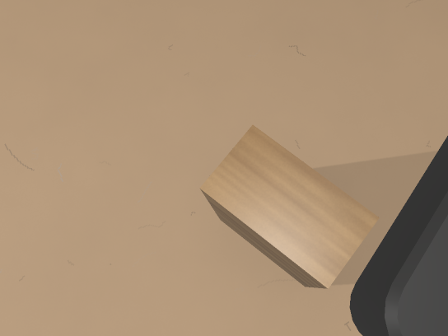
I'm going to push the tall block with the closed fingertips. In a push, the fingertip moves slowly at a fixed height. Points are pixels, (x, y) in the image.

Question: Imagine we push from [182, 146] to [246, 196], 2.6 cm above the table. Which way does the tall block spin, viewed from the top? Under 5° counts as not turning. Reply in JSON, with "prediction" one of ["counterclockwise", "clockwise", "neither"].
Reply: {"prediction": "neither"}
